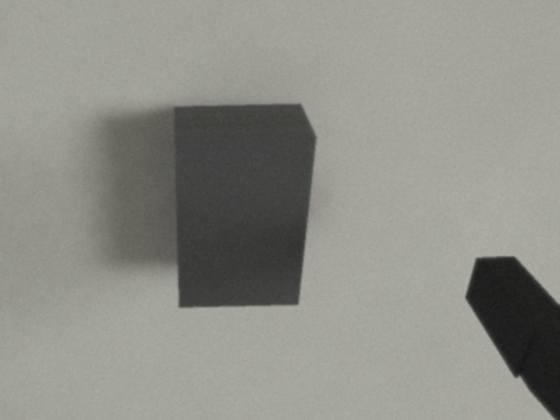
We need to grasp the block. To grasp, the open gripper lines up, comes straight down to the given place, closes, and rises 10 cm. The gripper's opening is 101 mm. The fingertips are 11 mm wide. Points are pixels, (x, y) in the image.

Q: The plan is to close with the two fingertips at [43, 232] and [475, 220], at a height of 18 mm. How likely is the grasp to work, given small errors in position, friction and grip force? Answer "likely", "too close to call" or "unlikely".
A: too close to call
